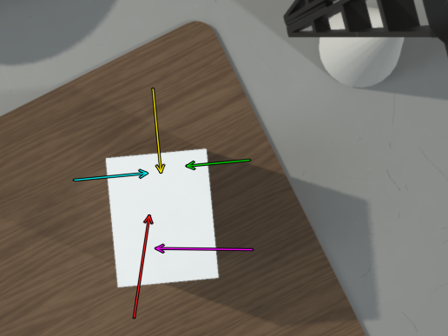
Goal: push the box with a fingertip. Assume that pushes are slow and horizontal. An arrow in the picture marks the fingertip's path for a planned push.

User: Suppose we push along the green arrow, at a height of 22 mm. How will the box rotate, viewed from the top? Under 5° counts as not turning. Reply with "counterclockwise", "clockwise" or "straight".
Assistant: counterclockwise
